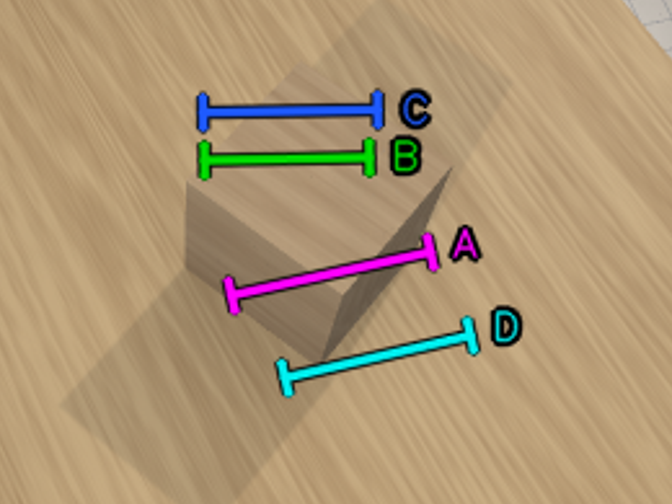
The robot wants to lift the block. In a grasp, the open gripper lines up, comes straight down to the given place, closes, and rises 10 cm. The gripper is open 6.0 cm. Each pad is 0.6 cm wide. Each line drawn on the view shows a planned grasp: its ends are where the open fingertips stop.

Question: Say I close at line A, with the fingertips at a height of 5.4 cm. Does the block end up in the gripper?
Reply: No.
